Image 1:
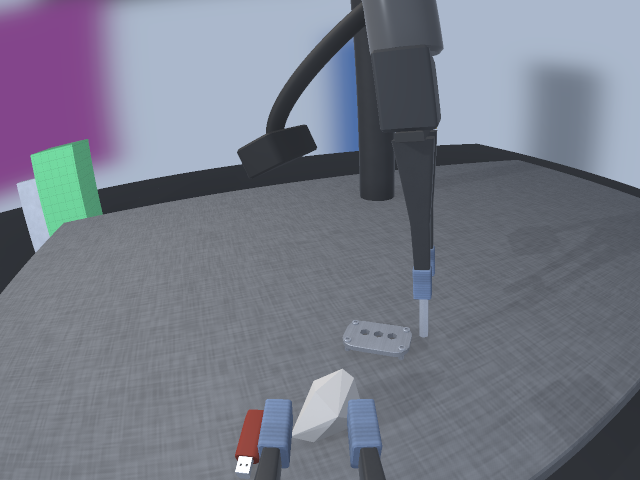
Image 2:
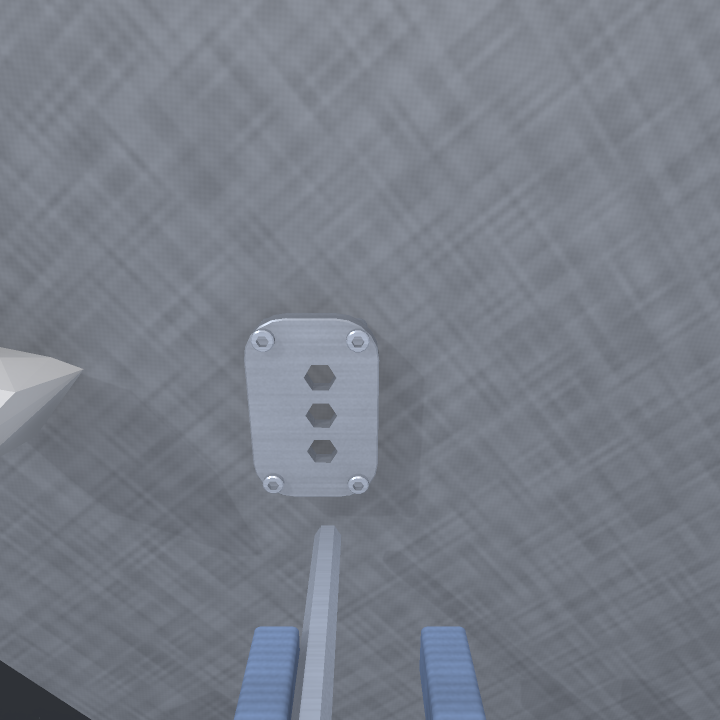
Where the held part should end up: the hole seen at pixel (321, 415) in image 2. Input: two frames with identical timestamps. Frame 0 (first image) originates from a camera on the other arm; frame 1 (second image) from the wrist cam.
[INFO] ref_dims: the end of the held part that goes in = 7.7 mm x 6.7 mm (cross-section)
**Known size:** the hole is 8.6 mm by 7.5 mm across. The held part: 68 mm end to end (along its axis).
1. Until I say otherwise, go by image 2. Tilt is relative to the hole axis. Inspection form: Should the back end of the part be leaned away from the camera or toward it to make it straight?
The back end should be leaned 6° away from the camera.

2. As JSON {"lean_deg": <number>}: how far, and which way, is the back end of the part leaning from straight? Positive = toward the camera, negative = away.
{"lean_deg": 6}

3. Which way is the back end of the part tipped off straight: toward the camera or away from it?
The back end is tipped toward the camera.

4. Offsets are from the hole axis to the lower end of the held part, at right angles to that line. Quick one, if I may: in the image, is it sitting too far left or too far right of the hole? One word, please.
right

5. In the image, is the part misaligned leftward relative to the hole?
No

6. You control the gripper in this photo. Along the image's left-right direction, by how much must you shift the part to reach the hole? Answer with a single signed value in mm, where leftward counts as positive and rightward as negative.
+6 mm

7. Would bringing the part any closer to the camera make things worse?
No
